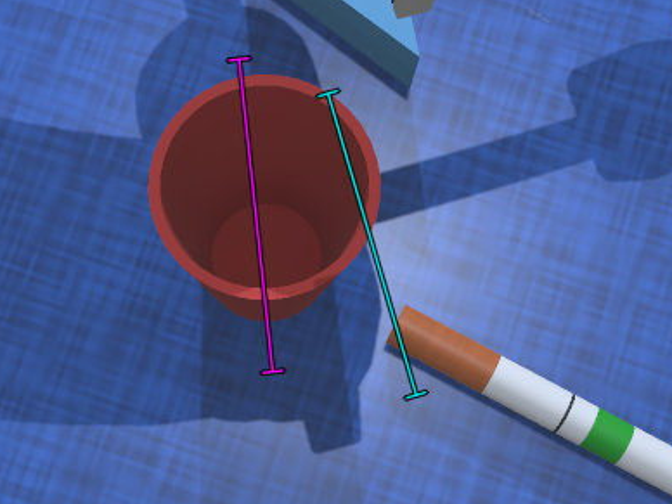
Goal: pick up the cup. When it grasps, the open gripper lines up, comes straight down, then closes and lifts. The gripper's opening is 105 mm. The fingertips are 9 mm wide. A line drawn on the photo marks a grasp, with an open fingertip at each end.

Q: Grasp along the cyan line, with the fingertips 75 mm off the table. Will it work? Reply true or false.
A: false
